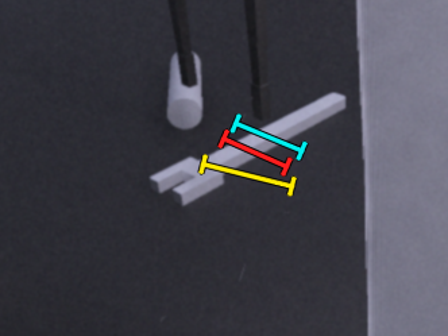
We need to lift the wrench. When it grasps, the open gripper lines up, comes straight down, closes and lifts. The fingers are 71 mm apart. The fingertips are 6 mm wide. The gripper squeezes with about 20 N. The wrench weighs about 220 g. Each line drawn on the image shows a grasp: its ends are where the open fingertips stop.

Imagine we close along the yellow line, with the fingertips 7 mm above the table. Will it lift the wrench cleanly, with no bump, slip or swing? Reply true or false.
false
